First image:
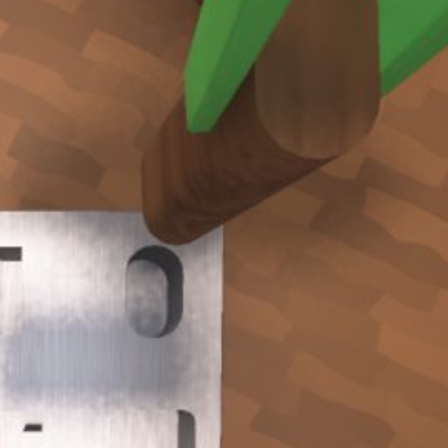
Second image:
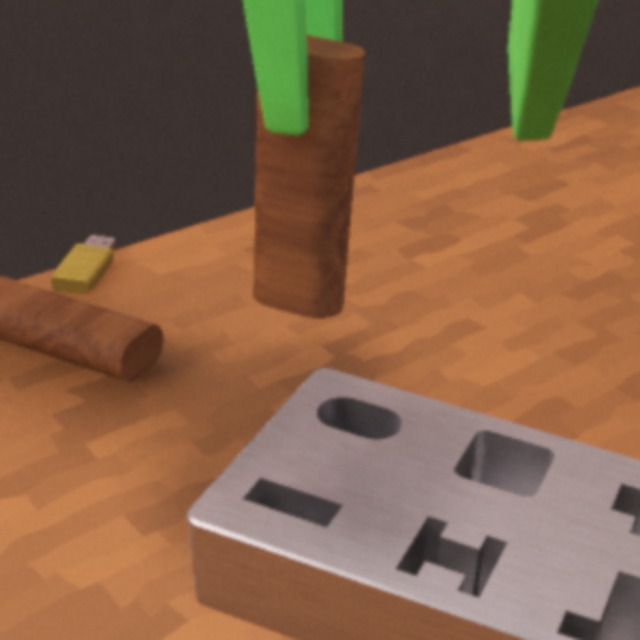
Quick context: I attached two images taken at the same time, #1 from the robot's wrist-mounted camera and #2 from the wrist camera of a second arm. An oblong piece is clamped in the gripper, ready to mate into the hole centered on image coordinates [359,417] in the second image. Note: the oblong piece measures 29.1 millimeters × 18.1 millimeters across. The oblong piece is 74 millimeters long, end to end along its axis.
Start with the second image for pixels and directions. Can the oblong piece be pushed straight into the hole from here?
No. Tilt the oblong piece's tail end 3° left and 3° closer to the camera, pivoting on its tip. Turn it 3° clockwise, as seen from its tail end. Shift the oblong piece 20.2 mm right and 9.1 mm closer to the camera. Then slide it straight in.
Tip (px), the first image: (176, 188)
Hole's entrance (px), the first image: (154, 291)
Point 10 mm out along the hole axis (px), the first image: (159, 288)
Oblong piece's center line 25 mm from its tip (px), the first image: (206, 159)
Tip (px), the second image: (298, 300)
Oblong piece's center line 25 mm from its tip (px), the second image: (302, 223)
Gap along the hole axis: 37.7 mm
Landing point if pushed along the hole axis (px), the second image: (298, 400)
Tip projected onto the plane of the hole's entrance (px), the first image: (153, 221)
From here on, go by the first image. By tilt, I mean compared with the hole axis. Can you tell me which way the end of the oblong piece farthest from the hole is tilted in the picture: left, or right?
Right
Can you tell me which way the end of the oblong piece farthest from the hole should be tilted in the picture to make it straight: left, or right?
Left
